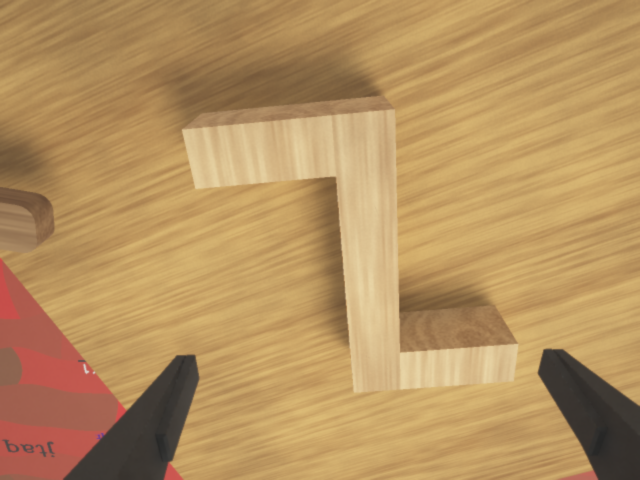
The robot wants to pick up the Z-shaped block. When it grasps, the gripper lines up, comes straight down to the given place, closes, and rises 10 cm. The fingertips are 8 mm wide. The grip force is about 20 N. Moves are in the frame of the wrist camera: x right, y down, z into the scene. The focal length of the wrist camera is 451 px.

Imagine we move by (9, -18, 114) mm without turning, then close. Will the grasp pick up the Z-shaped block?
Yes

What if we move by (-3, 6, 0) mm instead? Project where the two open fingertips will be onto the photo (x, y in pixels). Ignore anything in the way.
(184, 390) and (525, 384)

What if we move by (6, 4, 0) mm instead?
(224, 381) and (566, 375)

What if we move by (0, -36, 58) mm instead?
(241, 221) and (460, 217)
